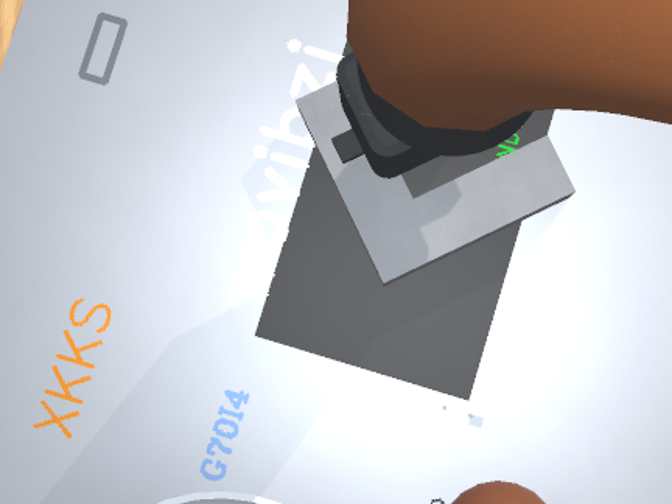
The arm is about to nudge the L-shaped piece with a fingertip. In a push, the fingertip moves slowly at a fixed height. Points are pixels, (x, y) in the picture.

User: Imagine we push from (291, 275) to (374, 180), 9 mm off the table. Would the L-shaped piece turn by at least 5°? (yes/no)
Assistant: yes
